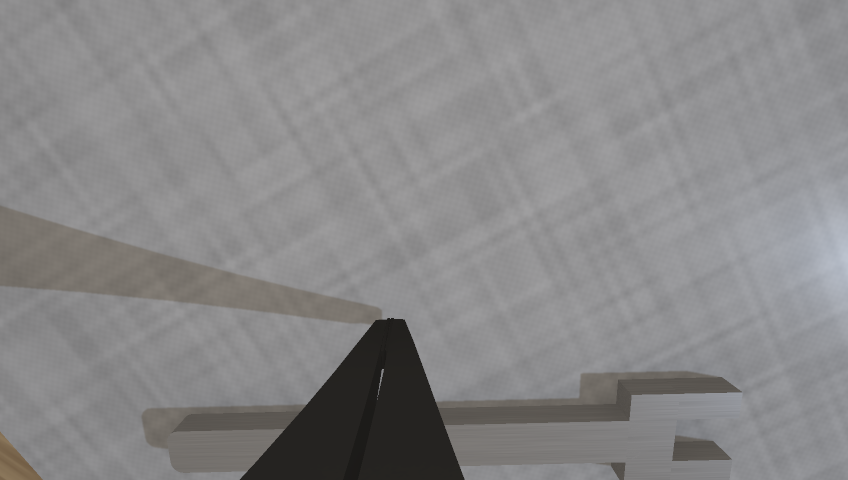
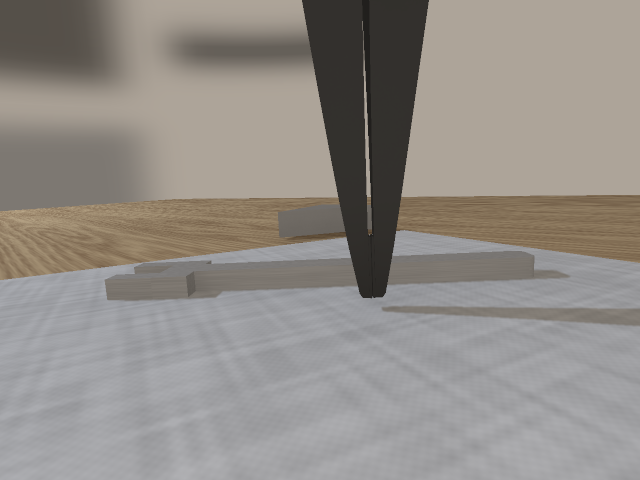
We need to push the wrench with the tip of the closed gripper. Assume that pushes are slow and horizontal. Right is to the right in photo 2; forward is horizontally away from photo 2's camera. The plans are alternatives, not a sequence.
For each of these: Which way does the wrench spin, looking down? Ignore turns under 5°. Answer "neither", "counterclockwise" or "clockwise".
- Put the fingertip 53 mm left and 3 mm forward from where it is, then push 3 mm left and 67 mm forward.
clockwise
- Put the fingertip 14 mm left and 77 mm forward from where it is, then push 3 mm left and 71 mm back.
clockwise
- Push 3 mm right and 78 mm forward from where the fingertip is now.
counterclockwise
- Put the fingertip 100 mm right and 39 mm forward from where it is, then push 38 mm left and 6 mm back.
neither
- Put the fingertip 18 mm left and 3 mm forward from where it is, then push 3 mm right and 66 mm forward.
counterclockwise
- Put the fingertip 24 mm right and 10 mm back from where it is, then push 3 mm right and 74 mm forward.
counterclockwise
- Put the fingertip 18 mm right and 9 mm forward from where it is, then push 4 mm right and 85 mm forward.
counterclockwise
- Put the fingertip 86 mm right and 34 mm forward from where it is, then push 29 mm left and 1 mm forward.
neither
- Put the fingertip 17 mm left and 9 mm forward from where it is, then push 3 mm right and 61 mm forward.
counterclockwise
